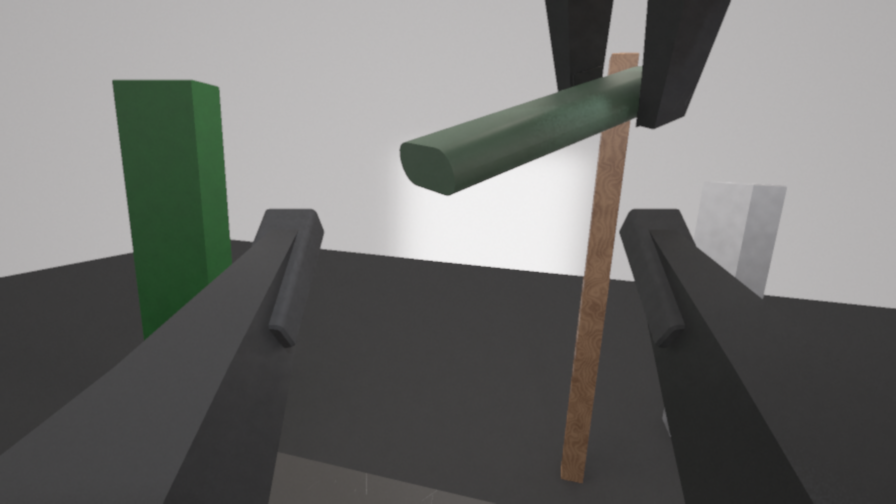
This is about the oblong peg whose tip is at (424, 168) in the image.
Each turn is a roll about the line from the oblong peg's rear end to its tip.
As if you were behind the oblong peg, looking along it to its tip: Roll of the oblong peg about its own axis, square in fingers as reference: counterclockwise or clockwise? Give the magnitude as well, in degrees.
8.1° clockwise
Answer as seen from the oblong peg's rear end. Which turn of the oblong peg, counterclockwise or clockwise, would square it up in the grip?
counterclockwise
